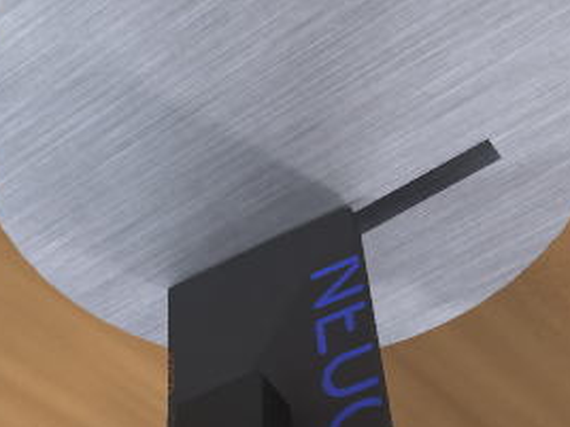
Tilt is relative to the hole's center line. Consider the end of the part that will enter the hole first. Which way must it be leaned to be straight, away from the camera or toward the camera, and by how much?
Away from the camera, 3.9°

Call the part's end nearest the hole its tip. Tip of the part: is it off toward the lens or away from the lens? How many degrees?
Toward the lens, 3.9°

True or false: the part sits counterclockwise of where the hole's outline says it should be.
False.

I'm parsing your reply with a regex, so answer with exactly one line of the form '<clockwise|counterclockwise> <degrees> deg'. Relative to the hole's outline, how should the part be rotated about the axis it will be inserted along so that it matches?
counterclockwise 4.5 deg

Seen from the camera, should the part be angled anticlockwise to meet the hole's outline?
Yes

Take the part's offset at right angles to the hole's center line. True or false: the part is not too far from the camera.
False

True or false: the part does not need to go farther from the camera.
True

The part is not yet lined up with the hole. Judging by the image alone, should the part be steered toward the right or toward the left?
Toward the right
